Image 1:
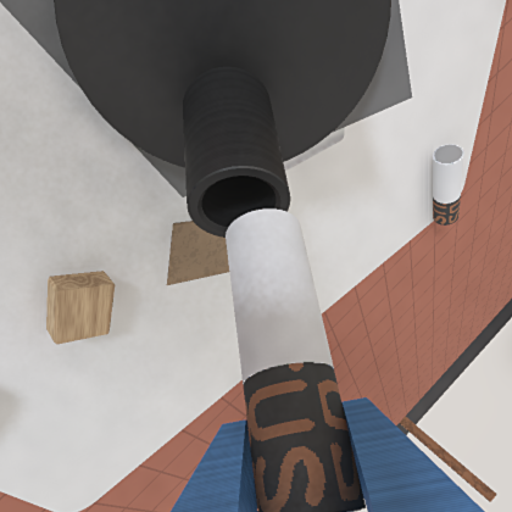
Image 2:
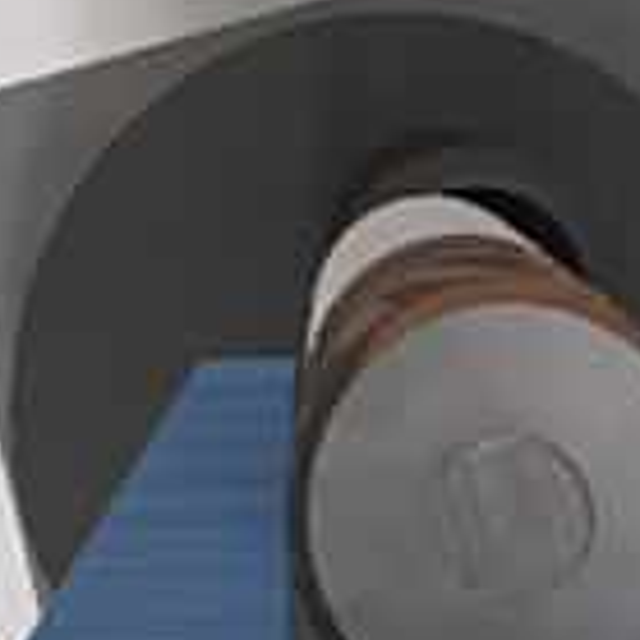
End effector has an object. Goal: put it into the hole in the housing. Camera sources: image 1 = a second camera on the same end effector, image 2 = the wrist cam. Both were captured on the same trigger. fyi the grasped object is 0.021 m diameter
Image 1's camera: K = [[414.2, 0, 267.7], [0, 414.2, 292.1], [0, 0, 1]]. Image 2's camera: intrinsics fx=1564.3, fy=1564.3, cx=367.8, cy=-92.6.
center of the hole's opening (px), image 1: (239, 206)
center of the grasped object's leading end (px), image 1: (263, 233)
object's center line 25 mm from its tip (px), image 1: (277, 313)
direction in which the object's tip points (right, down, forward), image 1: [-0.14, -0.86, 0.49]
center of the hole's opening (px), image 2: (479, 299)
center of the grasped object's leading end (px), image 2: (429, 313)
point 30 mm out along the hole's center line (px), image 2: (515, 353)
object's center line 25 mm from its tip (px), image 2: (447, 357)
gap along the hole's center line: 10.9 mm
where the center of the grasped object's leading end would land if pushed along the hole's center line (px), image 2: (422, 296)
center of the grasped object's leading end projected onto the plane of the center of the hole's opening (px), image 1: (258, 203)
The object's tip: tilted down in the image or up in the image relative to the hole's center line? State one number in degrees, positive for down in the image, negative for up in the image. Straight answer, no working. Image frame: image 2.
1
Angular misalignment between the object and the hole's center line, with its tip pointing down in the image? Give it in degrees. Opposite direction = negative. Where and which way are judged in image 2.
1
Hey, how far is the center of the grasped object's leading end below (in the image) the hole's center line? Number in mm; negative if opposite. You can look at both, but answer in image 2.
-0.3
